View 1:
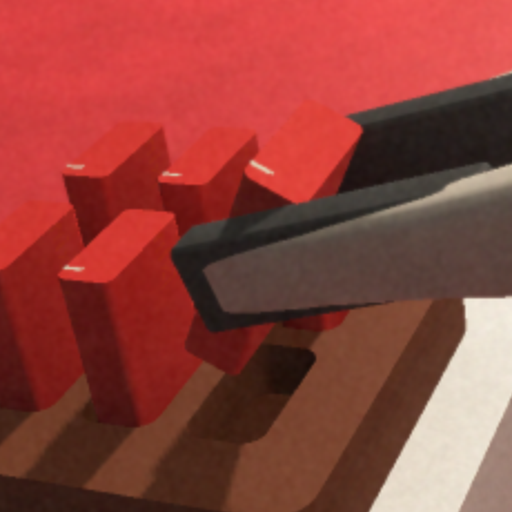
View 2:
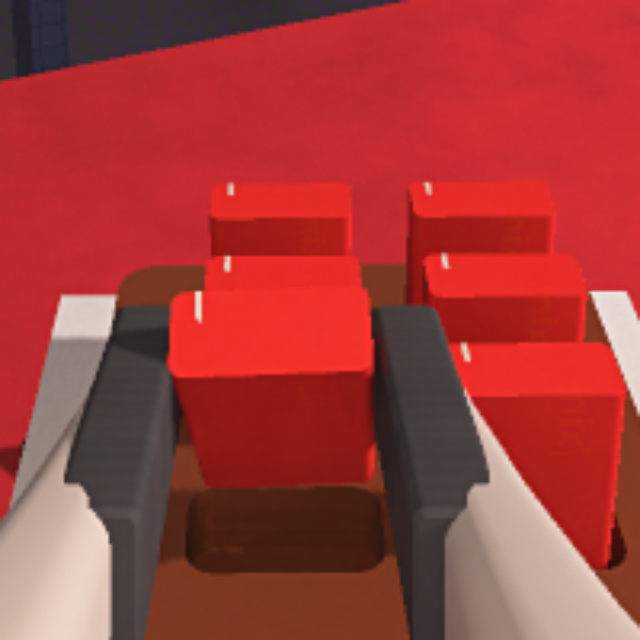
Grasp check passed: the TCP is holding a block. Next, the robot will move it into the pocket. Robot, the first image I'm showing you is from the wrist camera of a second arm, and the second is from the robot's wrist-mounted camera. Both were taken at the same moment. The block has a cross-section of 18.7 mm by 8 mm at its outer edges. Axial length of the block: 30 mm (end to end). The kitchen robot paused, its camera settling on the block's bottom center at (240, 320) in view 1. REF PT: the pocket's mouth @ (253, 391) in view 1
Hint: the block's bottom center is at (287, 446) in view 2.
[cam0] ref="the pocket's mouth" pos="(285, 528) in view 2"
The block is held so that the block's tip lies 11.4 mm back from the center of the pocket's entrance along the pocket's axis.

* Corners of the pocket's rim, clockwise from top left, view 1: (249, 341), (323, 350), (257, 446), (178, 434)
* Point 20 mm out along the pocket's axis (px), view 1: (228, 265)
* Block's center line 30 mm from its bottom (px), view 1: (304, 152)
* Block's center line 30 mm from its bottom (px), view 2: (270, 332)
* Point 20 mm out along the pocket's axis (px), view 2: (285, 382)
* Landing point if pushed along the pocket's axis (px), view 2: (287, 528)
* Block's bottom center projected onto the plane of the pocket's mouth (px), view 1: (253, 389)

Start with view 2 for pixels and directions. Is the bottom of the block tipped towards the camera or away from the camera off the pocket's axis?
Away

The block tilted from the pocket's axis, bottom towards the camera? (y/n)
No

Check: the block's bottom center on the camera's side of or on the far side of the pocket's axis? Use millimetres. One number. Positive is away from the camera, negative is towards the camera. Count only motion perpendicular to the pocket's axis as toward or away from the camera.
0.1

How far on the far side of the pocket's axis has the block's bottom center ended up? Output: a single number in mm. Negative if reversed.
0.1

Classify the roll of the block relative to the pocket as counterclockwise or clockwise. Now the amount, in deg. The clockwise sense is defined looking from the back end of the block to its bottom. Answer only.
Clockwise, 1°

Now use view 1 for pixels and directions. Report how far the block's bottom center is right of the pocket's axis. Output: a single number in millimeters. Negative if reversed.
0.1
